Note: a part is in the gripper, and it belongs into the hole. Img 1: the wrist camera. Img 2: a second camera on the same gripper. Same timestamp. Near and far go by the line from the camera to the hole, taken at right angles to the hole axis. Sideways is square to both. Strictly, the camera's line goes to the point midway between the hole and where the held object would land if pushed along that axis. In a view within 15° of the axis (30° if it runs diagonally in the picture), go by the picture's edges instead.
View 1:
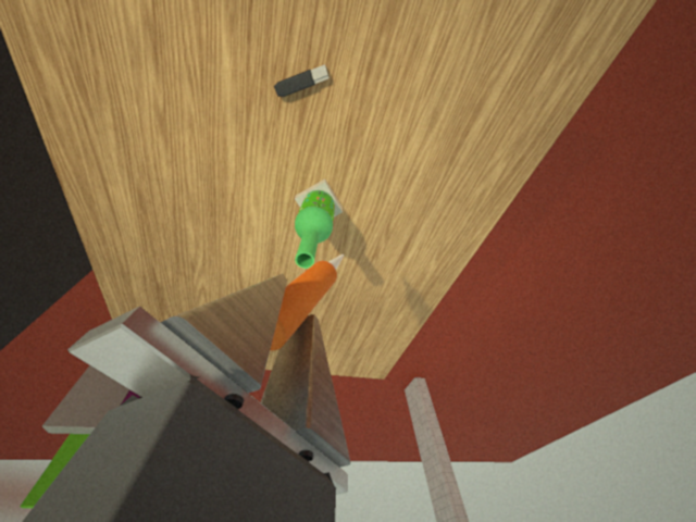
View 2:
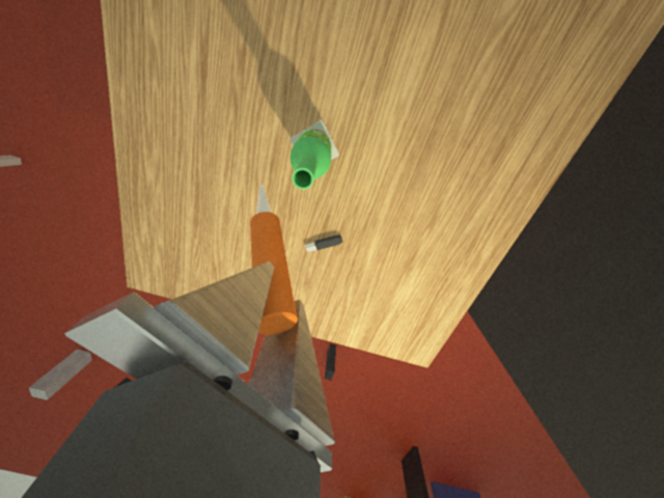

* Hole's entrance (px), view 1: (304, 260)
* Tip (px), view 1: (342, 255)
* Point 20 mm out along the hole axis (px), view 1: (301, 273)
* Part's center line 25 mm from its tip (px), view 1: (333, 264)
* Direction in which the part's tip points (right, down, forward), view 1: [0.26, -0.26, 0.93]
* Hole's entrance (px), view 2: (302, 179)
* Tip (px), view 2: (261, 185)
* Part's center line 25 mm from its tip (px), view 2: (263, 204)
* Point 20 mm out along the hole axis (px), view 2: (299, 187)
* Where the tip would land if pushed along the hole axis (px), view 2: (261, 185)
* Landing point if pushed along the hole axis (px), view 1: (342, 255)

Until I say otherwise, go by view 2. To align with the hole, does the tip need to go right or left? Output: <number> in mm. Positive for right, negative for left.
23.6

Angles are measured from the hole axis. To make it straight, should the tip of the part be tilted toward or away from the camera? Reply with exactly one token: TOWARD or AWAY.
AWAY

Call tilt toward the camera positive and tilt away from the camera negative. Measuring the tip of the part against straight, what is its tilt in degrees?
+3°

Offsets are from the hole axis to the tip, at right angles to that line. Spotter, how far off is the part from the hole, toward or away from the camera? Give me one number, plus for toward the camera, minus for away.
-22.9 mm

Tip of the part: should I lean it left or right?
Right.

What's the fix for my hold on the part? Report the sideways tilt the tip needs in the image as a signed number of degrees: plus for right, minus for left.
21°
